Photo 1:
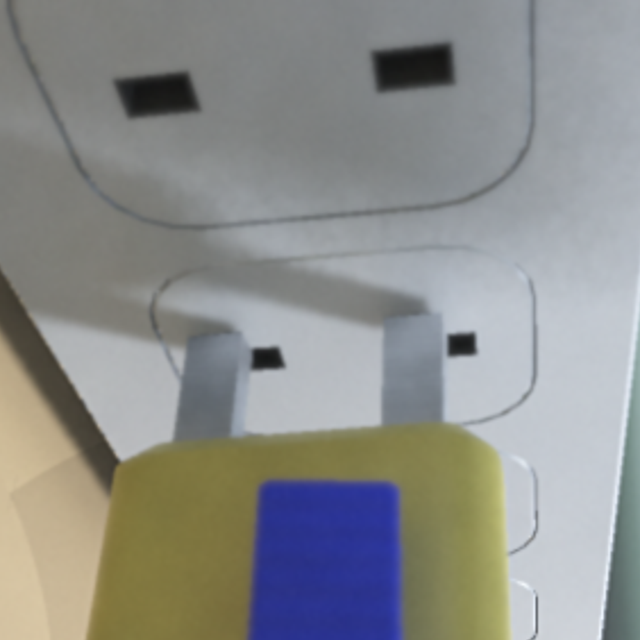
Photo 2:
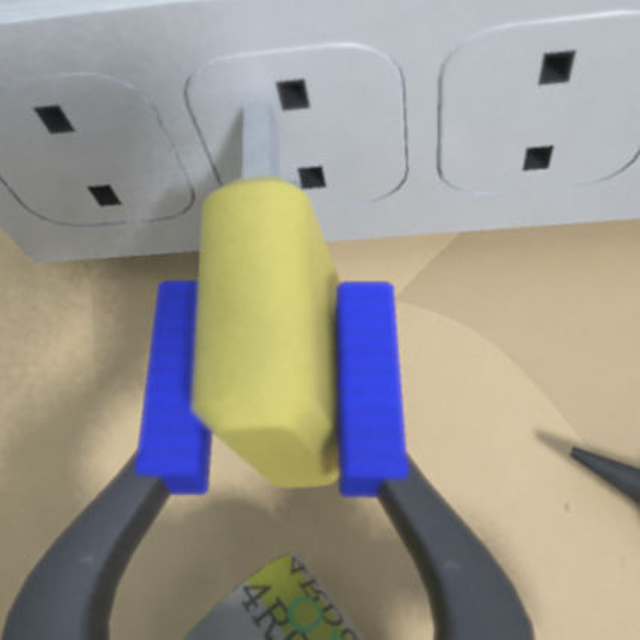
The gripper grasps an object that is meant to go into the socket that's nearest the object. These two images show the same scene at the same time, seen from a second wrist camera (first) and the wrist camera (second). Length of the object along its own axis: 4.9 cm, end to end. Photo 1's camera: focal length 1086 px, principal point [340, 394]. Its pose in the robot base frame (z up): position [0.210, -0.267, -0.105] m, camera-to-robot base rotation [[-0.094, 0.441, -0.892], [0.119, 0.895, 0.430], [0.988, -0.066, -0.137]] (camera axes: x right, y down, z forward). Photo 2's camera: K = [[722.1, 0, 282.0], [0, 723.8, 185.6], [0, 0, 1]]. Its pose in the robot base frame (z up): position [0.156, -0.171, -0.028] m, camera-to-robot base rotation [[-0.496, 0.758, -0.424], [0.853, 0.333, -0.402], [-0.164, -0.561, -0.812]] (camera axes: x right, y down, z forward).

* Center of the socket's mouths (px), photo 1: [349, 352]
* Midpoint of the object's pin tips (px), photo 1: [316, 332]
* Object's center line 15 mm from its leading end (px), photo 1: [308, 450]
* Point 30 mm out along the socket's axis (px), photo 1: [343, 599]
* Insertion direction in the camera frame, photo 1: [0.02, -0.82, 0.56]
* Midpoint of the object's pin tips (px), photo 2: [277, 155]
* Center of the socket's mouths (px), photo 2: [303, 139]
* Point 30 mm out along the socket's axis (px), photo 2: [304, 307]
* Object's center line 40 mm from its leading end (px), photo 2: [280, 391]
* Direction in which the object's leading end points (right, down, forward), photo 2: [-0.01, -0.83, 0.55]
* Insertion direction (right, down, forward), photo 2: [0.01, -0.82, 0.57]
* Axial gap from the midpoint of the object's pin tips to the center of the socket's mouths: 0.5 mm
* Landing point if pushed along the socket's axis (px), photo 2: [277, 153]
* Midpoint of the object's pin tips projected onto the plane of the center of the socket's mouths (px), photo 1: [316, 328]
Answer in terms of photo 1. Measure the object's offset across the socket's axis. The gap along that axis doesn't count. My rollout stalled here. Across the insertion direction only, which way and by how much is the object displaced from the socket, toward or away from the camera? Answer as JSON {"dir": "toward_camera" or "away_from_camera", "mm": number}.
{"dir": "toward_camera", "mm": 4.2}
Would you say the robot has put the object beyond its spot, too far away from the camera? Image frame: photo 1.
No
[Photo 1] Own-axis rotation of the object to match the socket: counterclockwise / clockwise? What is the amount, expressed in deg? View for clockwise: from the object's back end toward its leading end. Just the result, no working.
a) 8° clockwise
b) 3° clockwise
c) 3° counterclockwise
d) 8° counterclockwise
b
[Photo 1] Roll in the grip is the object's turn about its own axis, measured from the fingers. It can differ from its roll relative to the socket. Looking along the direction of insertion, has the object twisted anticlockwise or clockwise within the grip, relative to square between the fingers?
anticlockwise
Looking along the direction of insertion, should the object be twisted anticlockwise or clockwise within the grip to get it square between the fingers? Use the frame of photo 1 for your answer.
clockwise
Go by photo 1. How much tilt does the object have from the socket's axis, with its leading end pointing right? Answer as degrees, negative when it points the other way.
1
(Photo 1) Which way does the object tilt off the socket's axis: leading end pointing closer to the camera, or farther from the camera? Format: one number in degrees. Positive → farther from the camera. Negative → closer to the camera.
-1
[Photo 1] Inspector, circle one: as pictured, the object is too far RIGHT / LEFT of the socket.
Left
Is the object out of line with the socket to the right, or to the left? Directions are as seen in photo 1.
left
